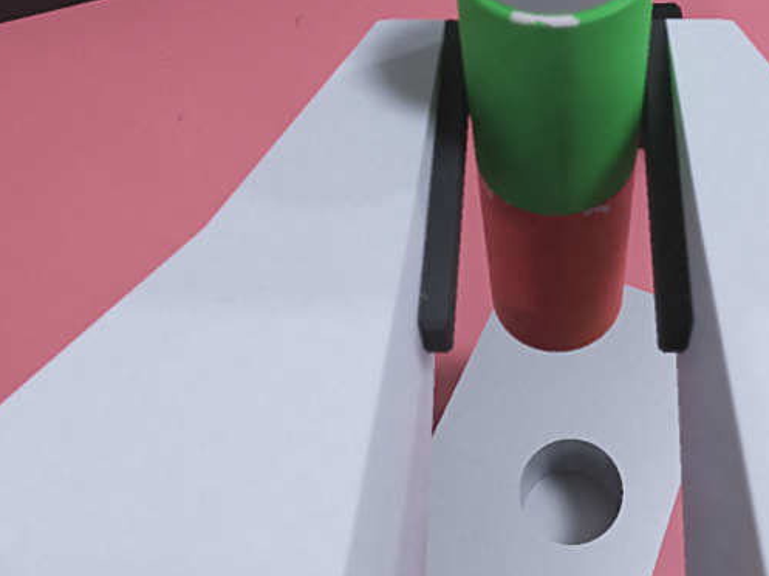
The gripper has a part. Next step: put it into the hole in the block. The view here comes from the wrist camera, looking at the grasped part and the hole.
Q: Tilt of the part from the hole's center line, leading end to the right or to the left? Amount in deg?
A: 0°

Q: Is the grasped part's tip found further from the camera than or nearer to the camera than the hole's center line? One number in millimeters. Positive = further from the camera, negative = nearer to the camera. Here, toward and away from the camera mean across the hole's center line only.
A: 1.1

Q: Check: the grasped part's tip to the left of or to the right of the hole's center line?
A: left

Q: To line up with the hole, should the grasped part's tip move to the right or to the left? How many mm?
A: right, 2.3 mm
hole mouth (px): (571, 490)
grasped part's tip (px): (557, 293)
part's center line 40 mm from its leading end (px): (555, 44)
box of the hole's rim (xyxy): [519, 438, 623, 545]
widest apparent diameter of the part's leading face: 131 px
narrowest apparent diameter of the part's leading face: 117 px
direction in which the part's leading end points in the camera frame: [0.01, 0.62, 0.78]
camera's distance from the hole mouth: 16.8 cm
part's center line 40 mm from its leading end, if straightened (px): (558, 46)
